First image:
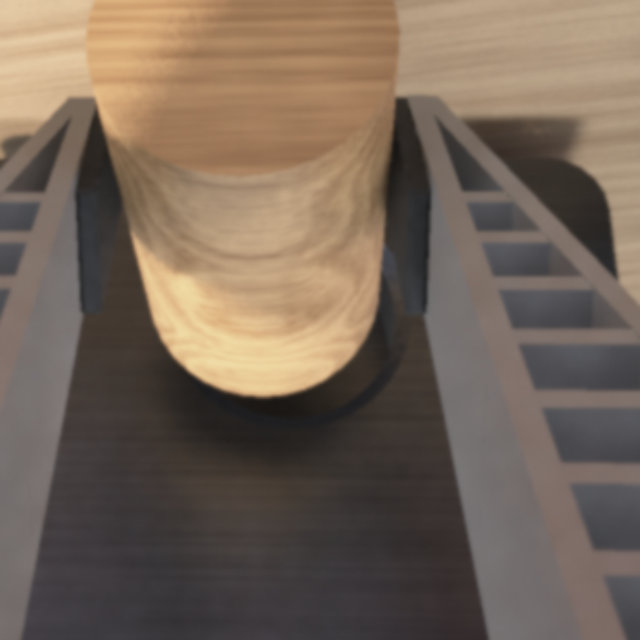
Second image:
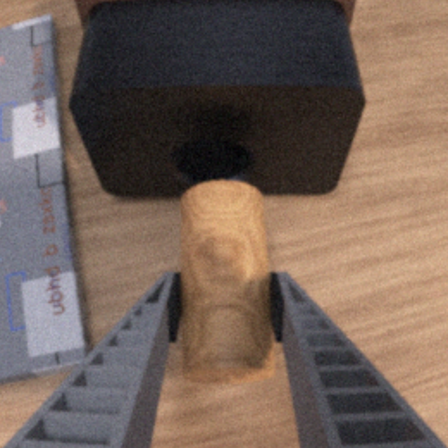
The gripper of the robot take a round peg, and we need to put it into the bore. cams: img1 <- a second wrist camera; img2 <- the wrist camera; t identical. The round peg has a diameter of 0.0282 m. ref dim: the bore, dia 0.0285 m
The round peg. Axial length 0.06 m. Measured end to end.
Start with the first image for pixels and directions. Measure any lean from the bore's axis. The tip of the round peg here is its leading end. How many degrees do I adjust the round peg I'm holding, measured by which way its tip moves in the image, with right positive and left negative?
-2°
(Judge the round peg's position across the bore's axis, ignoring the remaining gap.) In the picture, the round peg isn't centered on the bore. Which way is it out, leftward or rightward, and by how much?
Leftward, 3.4 mm
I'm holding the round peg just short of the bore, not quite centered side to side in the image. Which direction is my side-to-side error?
Leftward.
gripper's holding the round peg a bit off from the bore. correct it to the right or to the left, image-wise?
to the right
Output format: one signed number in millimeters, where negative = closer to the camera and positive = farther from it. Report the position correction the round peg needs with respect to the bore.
3.6
